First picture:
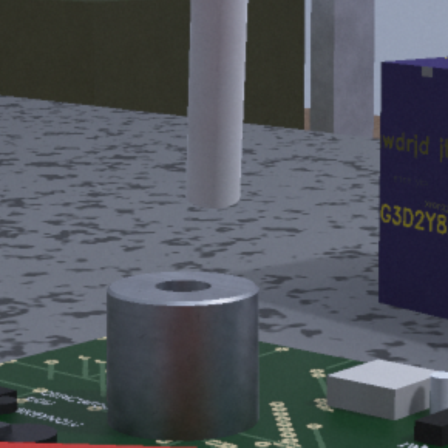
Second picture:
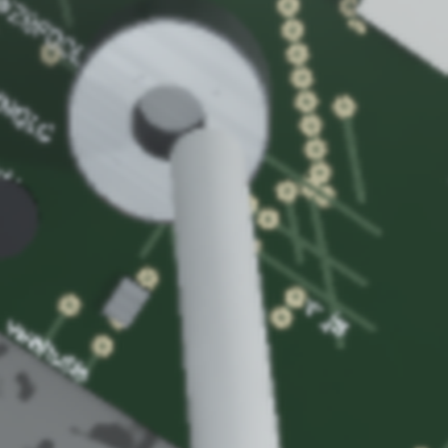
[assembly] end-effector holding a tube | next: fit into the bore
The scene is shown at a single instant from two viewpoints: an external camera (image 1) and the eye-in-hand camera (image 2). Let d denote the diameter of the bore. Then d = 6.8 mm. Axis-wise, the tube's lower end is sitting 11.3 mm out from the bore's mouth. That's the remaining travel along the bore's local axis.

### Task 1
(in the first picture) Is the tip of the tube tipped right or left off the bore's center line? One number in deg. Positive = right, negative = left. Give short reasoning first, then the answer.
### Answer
Tip at [212, 196]
20 mm back along its center line: [218, 40]
If it were straight, that would be at [213, 28]
The difference has a component of 4.4 px right
At about 8.6 px/mm, that's 4.4 / 8.6 = 0.5 mm
Its tail end leans asin(0.5 / 20) = 1° that way, so its tip points left
Final answer: -1
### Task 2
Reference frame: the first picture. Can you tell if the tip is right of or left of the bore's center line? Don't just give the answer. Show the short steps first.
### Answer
Tip at [212, 196], bore at [182, 285]
Gap along the axis ≈ 11.3 mm
Pushed straight in, it lands at [212, 289]
Its miss has a component of 29.5 px right
Scale that way ≈ 8.34 px/mm
Offset = 29.5 / 8.34 = 3.5 mm
Final answer: right
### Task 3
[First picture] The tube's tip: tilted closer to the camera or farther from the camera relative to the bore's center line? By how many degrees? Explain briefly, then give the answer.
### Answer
If it were straight, the tube would be seen about 81° from end-on
It's seen about 64° from end-on
Its tail end leans 81 - 64 = 17° closer to the camera, so its tip points farther from the camera
Final answer: farther, 17°
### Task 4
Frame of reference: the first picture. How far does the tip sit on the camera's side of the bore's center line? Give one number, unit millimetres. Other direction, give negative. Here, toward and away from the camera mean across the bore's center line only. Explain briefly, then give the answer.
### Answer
Tip at [212, 196], bore at [182, 285]
Gap along the axis ≈ 11.3 mm
Pushed straight in, it lands at [212, 289]
Its miss has a component of 3.3 px closer to the camera
Scale that way ≈ 1.73 px/mm
Offset = 3.3 / 1.73 = 1.9 mm
Final answer: 1.9
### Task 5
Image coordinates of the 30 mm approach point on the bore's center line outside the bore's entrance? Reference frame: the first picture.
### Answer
[183, 37]
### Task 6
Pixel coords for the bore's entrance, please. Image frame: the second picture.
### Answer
[168, 122]
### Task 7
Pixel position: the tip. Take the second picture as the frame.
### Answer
[207, 161]
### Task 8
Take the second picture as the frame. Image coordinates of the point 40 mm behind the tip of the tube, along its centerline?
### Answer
[230, 405]
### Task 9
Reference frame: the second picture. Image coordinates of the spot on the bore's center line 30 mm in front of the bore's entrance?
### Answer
[154, 186]
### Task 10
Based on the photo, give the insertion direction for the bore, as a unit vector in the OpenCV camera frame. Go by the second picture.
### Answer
[0.01, -0.35, 0.93]
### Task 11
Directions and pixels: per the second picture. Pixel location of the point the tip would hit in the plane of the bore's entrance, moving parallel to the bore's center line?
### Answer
[210, 138]
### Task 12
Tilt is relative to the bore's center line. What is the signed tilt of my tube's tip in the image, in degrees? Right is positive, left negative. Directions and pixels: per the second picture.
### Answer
-4°
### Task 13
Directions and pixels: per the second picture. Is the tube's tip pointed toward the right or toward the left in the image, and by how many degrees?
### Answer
Toward the left, 4°
